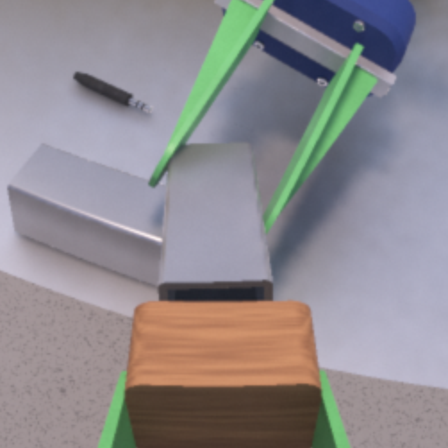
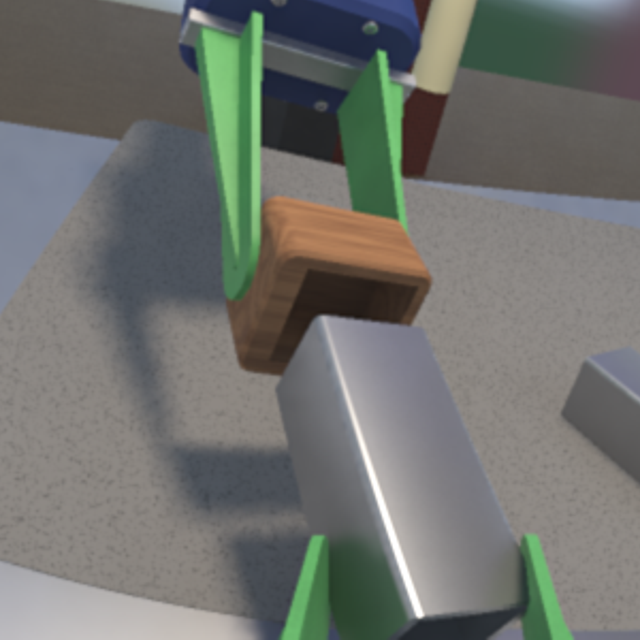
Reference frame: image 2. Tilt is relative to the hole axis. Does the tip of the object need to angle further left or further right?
Further left
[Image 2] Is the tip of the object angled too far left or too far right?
Too far right
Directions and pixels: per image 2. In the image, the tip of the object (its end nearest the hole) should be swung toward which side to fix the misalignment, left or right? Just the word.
left
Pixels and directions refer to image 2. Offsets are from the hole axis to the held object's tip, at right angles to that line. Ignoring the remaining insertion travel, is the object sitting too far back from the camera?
Yes.
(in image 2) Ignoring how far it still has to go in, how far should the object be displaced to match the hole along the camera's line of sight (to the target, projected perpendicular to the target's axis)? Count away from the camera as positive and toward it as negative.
-2.5 mm
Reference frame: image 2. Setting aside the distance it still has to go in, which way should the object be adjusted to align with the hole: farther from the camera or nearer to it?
Nearer
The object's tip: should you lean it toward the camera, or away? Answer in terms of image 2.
away
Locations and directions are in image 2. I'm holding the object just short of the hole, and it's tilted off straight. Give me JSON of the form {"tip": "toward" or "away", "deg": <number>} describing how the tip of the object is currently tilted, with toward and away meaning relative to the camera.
{"tip": "toward", "deg": 6}
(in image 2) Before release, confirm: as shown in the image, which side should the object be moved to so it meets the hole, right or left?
Right
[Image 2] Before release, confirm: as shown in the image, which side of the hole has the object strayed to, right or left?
Left
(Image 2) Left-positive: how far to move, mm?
-2.1 mm
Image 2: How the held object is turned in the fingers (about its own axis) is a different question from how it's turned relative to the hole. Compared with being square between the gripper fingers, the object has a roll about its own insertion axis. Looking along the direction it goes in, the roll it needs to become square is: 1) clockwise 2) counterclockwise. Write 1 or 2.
2
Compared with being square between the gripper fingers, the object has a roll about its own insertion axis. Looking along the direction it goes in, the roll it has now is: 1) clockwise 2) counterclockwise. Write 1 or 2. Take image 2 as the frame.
1
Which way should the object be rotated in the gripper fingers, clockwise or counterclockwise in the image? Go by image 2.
Counterclockwise
